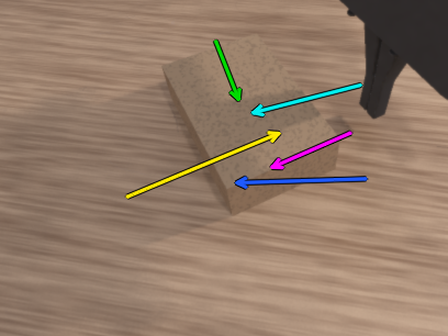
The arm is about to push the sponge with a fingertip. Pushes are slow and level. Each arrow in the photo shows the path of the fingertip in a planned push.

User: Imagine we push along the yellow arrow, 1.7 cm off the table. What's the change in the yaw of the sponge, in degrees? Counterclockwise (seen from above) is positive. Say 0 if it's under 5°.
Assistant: 32
